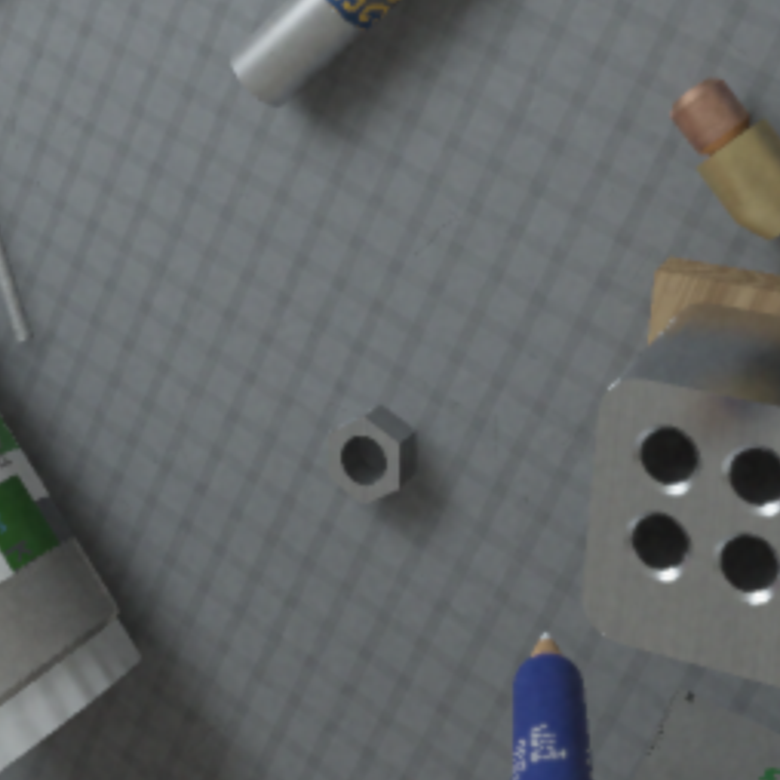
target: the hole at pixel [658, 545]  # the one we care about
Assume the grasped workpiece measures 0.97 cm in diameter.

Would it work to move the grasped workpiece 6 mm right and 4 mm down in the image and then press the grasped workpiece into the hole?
Not yet. Swing the grasped workpiece's rear end 19 degrees left and 4 degrees down in the image, pivoting on its leading end. Then make that move, and slide it straight in.
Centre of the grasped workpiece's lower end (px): (546, 635)
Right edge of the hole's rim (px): (686, 549)
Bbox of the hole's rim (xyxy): [630, 517, 686, 573]
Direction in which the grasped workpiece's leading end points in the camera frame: [0.03, 0.00, 1.00]
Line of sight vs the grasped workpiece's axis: 23 degrees
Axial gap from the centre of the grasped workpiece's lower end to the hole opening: 44 mm
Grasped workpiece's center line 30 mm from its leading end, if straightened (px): (472, 744)
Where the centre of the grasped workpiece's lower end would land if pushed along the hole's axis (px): (624, 519)
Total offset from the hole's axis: 7 mm
